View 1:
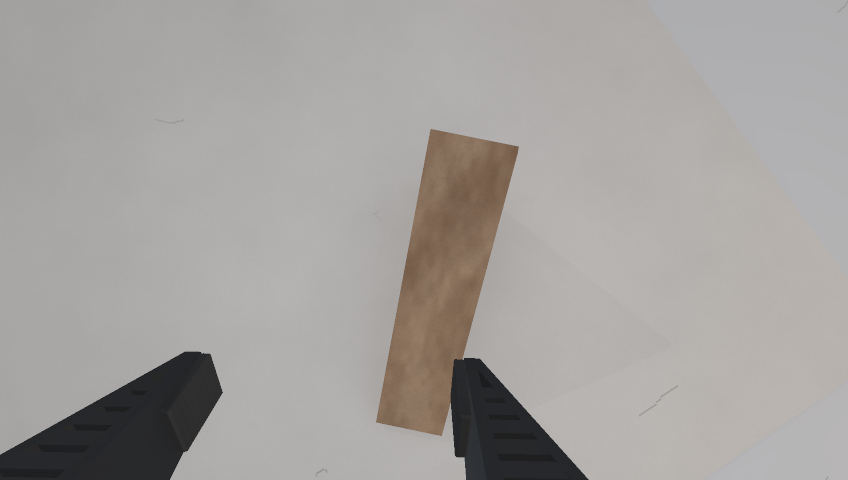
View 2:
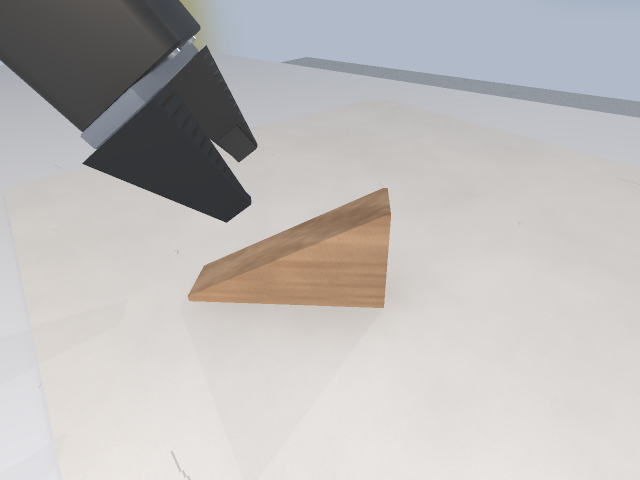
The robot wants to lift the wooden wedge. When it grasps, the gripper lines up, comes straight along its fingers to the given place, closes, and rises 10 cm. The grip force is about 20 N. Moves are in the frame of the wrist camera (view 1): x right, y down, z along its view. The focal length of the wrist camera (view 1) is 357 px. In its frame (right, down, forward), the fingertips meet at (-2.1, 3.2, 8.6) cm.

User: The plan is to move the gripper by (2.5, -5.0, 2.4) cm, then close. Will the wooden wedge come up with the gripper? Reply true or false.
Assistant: true

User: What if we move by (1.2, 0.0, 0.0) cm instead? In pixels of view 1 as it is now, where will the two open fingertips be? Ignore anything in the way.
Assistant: (268, 372) and (501, 377)

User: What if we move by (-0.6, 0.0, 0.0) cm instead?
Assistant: (193, 371) and (427, 376)
